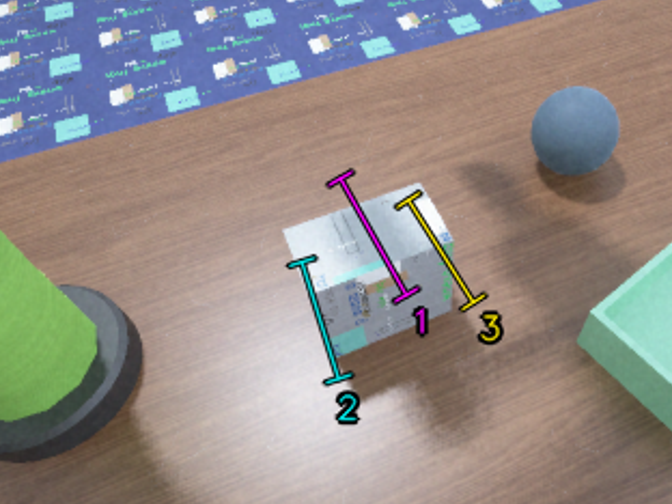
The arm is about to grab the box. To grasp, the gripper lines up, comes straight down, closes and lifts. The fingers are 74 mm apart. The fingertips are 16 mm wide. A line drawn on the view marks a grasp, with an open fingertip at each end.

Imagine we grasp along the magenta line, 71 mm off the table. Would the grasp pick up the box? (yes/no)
no
